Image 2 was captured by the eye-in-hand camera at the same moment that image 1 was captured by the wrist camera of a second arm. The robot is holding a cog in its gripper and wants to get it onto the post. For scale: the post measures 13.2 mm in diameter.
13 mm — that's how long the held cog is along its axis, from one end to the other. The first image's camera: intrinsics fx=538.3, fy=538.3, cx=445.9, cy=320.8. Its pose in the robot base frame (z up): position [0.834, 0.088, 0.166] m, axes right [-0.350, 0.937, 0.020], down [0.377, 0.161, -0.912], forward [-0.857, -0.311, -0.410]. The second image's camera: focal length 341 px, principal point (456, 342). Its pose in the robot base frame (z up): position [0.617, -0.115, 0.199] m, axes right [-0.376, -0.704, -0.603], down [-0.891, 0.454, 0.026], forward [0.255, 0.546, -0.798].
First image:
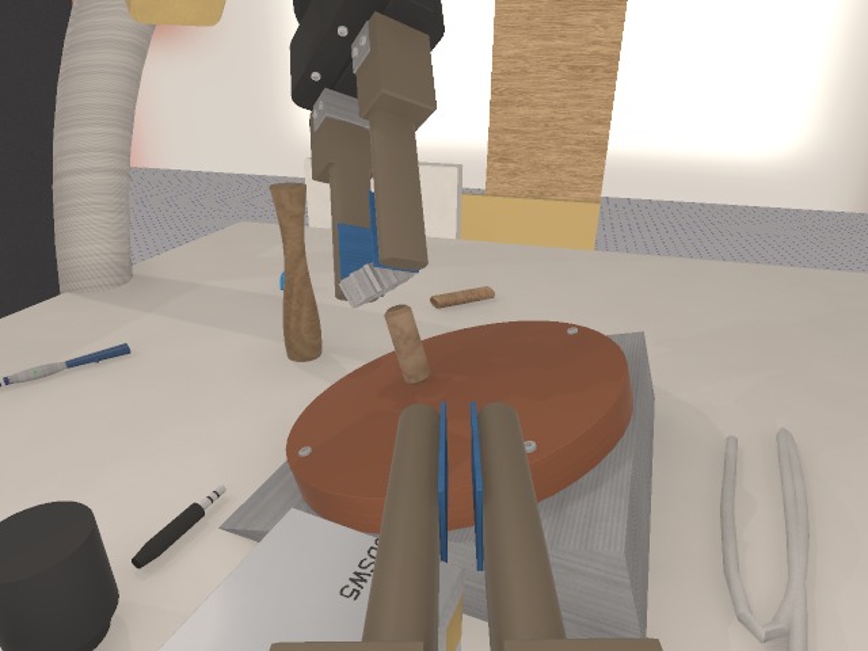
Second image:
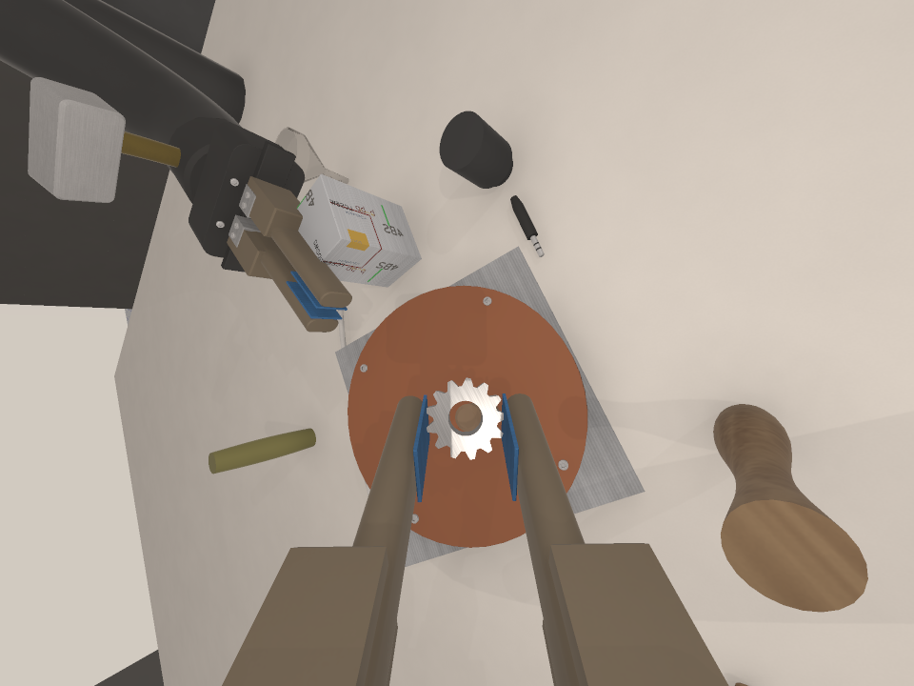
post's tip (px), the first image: (396, 307)
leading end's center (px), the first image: (384, 291)
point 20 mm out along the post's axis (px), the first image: (383, 267)
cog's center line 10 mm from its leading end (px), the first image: (373, 272)
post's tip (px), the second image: (466, 418)
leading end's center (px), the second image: (465, 415)
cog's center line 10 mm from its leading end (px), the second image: (465, 417)
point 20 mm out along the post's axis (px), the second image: (450, 422)
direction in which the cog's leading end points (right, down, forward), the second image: [0.02, 0.12, 0.99]
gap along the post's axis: 9 mm
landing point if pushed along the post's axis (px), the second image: (471, 413)
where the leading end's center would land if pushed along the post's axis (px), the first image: (389, 309)
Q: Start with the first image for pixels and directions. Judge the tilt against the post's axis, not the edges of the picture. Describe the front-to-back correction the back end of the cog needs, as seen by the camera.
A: Leaning toward the camera
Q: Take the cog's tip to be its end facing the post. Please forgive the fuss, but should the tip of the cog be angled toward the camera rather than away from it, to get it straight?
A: No
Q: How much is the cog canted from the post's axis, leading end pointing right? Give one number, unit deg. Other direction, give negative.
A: +11.6
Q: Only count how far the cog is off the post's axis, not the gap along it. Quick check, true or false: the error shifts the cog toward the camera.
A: False
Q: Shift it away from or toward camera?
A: Toward
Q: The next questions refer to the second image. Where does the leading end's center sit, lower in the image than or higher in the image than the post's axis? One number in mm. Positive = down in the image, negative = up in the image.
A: -1
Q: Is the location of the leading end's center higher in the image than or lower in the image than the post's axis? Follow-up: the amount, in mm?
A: higher, 1 mm
